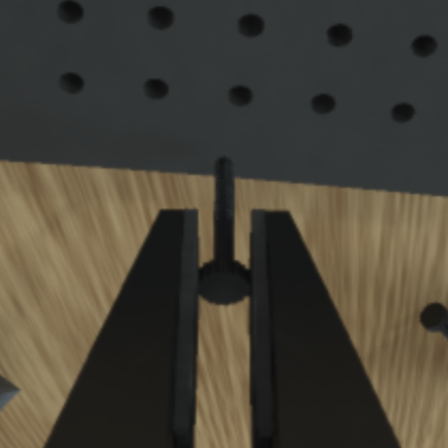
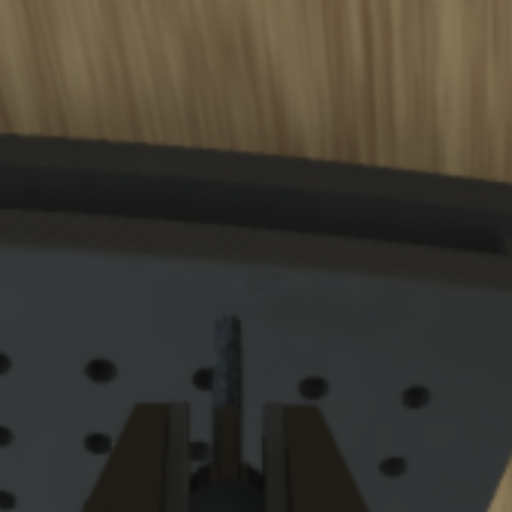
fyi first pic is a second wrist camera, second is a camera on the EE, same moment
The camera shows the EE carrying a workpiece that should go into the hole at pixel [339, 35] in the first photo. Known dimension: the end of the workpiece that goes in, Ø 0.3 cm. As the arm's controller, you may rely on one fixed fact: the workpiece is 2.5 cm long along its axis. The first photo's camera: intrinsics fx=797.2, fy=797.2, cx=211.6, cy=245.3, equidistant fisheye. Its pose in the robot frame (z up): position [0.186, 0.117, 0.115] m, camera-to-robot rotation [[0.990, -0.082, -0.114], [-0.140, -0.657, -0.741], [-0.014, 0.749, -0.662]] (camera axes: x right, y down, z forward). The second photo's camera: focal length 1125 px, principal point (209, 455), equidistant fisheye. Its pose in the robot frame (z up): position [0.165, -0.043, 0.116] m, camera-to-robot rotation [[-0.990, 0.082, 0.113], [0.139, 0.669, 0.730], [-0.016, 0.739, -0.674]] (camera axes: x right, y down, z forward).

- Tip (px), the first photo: (224, 162)
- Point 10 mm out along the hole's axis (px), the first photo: (347, 78)
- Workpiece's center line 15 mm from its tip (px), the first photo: (223, 235)
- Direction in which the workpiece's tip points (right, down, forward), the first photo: [0.01, -0.74, 0.67]
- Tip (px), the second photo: (227, 324)
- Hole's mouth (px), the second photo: (98, 443)
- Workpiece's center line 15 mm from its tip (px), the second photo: (227, 427)
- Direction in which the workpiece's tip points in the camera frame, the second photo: [0.01, -0.74, 0.67]
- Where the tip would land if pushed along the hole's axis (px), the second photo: (227, 307)
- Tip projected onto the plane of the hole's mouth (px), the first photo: (224, 150)

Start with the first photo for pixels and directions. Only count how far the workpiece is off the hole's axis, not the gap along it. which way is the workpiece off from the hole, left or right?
left

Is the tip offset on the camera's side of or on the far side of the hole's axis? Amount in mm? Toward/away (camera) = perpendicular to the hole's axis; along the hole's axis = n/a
19.8 mm to the far side

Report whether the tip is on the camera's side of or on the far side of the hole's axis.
Far side

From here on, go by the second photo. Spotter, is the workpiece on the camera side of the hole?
Yes

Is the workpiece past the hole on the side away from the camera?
No
